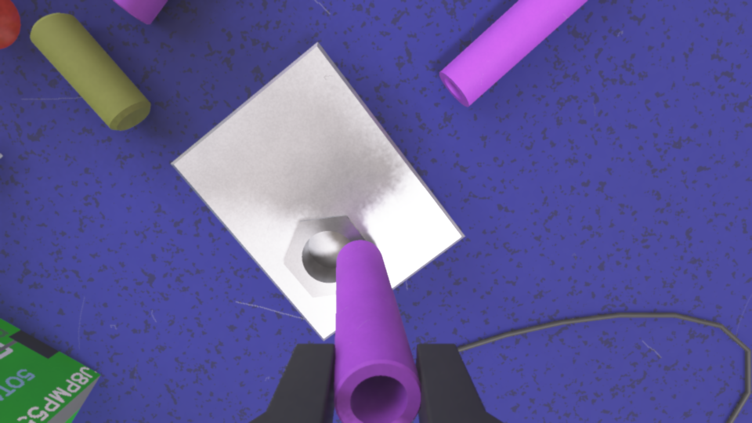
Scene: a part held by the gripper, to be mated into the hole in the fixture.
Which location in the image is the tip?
(360, 262)
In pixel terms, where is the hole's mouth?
(328, 257)
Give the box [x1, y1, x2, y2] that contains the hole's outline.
[301, 231, 355, 283]
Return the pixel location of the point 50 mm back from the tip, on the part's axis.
(369, 333)
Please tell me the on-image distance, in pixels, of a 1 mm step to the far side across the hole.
2.6
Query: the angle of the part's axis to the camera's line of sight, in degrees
20.6°
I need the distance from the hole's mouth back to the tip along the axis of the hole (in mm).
4 mm
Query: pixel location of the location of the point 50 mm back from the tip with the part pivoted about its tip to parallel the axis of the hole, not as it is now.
(356, 322)
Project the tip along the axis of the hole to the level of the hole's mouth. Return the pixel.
(360, 259)
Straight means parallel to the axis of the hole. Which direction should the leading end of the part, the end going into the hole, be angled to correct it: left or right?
right
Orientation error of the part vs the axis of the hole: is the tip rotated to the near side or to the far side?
near side
